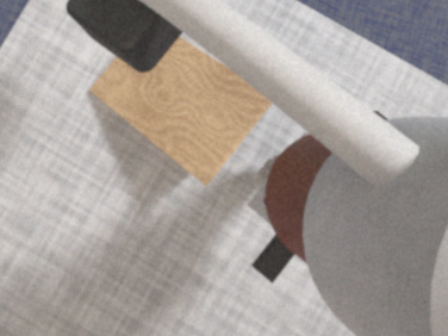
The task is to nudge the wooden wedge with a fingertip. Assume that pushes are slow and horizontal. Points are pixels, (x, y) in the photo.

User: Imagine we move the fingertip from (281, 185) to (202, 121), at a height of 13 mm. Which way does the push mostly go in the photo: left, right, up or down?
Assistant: left

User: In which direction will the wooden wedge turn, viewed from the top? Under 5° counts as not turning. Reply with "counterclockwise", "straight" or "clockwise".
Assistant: straight
